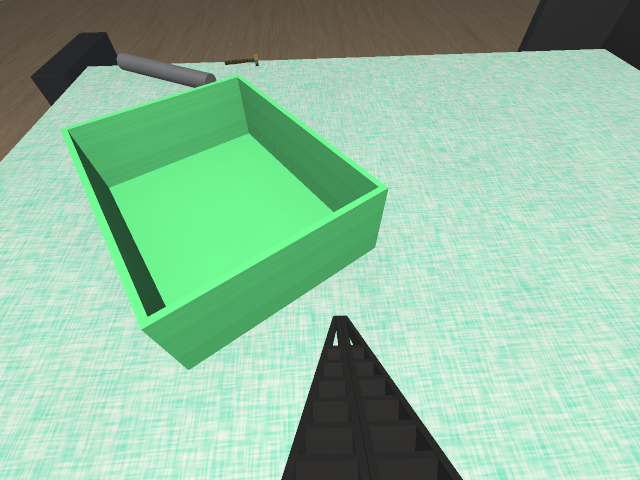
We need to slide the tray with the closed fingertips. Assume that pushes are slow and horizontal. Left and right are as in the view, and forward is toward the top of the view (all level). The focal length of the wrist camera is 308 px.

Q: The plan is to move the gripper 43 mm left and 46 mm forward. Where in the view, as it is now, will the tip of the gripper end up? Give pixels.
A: (259, 241)

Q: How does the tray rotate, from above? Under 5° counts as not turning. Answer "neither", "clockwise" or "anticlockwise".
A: neither
